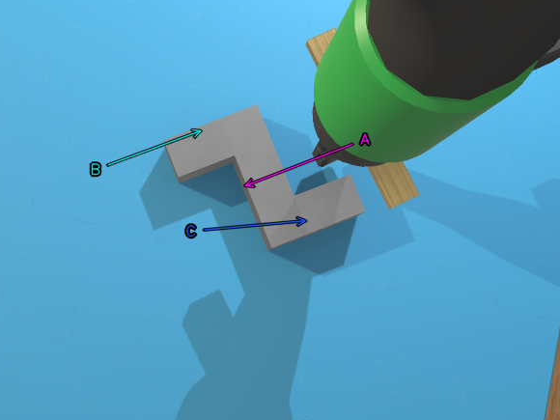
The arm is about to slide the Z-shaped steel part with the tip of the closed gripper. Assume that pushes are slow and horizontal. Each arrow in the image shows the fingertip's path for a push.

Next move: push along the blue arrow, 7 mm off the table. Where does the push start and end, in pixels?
From (204, 229) to (305, 220)

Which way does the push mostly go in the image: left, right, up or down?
right

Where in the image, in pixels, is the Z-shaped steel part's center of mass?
(262, 178)

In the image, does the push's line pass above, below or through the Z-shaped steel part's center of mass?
Below it

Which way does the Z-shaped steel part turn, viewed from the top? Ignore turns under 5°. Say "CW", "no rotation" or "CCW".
CCW
